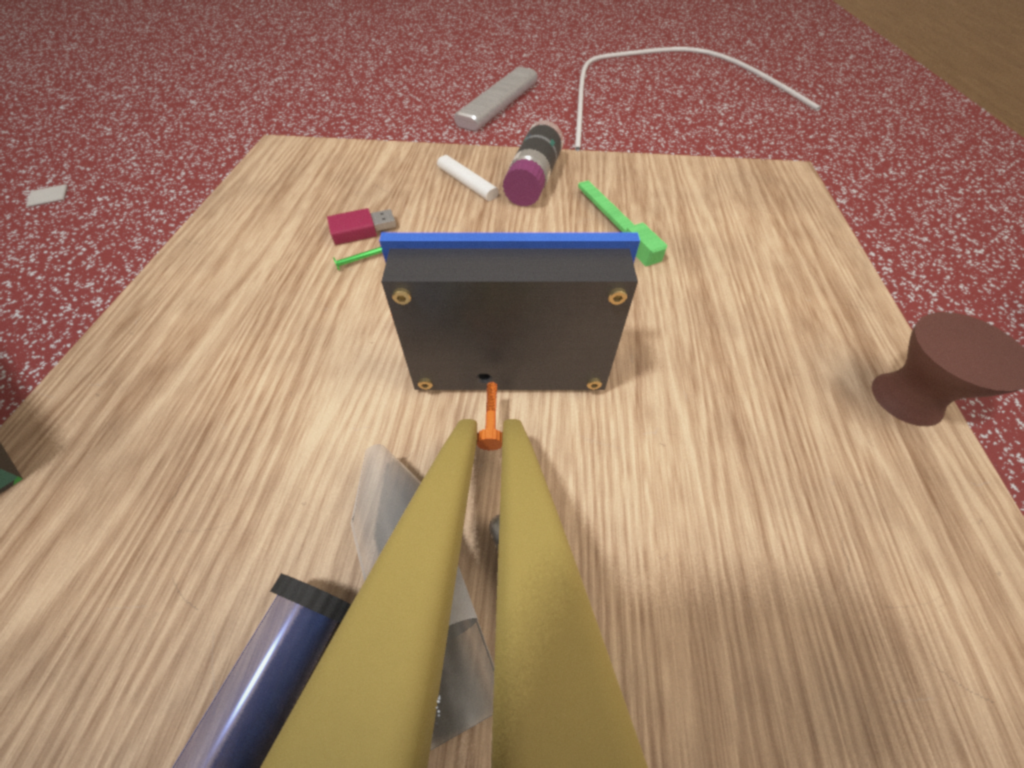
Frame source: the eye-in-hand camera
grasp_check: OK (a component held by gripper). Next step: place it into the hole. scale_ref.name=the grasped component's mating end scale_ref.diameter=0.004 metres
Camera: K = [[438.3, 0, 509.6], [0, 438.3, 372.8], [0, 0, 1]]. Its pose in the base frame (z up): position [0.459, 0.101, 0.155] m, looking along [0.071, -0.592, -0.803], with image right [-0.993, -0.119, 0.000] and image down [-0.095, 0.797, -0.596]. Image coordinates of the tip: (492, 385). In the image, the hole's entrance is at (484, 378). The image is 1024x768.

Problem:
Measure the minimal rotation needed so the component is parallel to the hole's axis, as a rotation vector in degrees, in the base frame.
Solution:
[0, 0, 0]
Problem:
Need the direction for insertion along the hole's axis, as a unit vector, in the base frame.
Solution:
[0.12, -0.99, 0.00]
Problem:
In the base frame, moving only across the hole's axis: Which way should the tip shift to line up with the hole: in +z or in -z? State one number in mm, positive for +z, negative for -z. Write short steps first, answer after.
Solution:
Move right ≈ -3.2 mm, along [-0.99, -0.12, -0.06]
Move away from the camera ≈ 4.1 mm, along [0.06, 0.01, -1.00]
z: -3.2 × -0.06 + 4.1 × -1.0 = -3.9 mm
=> -3.9
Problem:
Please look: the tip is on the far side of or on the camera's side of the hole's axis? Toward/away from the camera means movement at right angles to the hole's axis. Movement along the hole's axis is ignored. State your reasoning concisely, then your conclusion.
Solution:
Tip at (492, 385), hole at (484, 378)
Gap along the axis ≈ 6.1 mm
Pushed straight in, it lands at (492, 372)
Its miss has a component of 6.1 px towards the camera
Scale that way ≈ 1.47 px/mm
Offset = 6.1 / 1.47 = 4.1 mm
=> camera's side
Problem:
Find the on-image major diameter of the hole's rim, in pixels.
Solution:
12 px
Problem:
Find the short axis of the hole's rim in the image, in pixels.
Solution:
7 px
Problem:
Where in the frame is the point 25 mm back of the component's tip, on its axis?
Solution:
(489, 442)
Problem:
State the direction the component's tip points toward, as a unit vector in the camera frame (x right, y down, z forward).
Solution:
[0.01, -0.80, 0.59]
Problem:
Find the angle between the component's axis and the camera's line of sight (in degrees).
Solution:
55 degrees
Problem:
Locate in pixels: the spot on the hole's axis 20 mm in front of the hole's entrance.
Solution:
(482, 421)
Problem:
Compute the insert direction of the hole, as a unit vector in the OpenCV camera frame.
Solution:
[0.00, -0.80, 0.60]
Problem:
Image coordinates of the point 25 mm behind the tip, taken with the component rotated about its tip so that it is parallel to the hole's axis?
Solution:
(490, 442)
